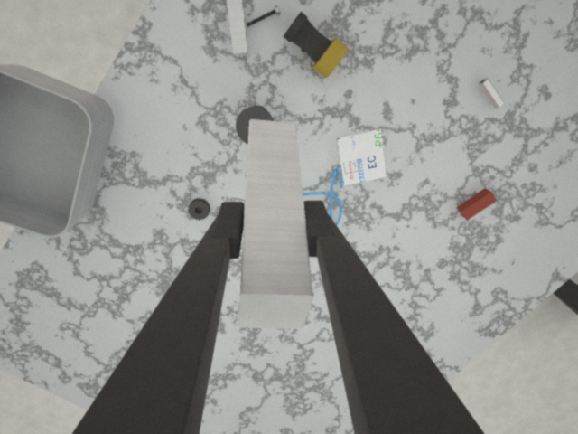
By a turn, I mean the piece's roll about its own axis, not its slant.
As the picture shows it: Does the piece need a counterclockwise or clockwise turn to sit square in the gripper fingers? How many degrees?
Counterclockwise, 6.0°
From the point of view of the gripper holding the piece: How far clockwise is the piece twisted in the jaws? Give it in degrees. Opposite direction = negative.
6.0
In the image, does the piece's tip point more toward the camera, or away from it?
Away
